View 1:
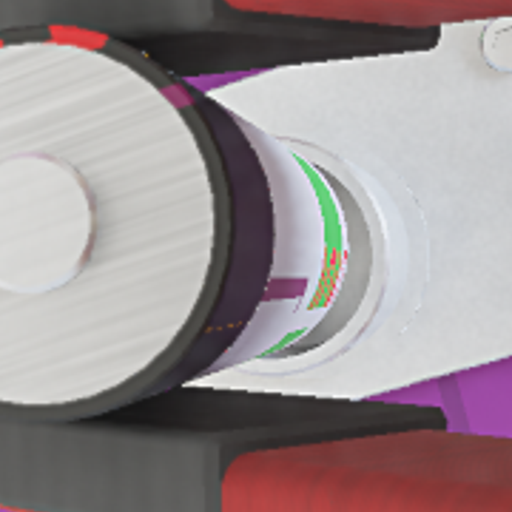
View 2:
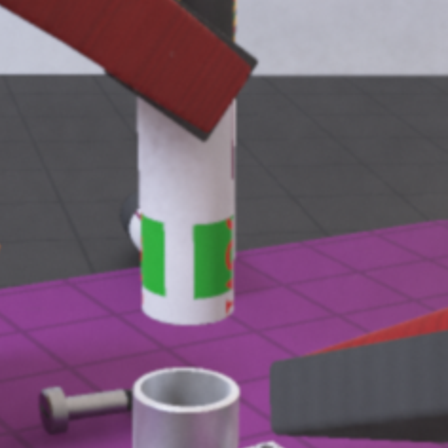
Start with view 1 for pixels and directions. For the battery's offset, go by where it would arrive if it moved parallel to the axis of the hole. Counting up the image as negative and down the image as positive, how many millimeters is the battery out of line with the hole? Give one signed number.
-0.8 mm
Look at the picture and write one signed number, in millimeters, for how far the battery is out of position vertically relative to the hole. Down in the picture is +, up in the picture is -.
-0.8 mm
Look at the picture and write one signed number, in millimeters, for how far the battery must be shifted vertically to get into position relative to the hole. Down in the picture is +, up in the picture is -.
+0.8 mm
